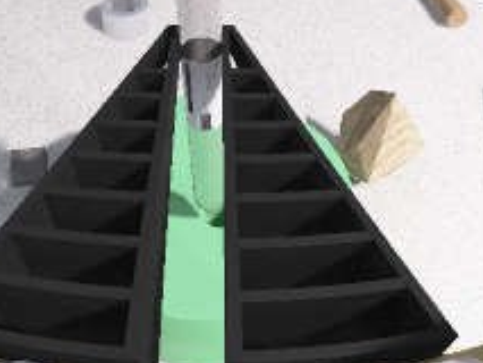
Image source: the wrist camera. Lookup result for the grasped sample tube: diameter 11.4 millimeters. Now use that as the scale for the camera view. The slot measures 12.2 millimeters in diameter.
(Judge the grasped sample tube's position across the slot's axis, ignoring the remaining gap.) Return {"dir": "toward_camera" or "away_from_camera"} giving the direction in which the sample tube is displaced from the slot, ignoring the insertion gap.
{"dir": "toward_camera"}
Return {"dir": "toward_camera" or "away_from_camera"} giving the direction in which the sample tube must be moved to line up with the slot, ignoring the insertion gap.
{"dir": "away_from_camera"}
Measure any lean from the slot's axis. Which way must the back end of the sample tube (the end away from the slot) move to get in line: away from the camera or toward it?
Away from the camera
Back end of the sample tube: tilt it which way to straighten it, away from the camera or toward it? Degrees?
Away from the camera, 2°
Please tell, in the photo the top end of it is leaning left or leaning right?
left
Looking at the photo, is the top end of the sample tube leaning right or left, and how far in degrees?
Left, 2°
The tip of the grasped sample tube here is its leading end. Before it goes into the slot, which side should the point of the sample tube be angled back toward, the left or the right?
It should be angled back toward the left.
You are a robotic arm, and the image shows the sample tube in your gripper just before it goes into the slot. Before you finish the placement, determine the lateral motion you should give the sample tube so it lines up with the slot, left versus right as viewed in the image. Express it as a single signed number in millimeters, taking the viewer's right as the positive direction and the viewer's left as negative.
+3 mm
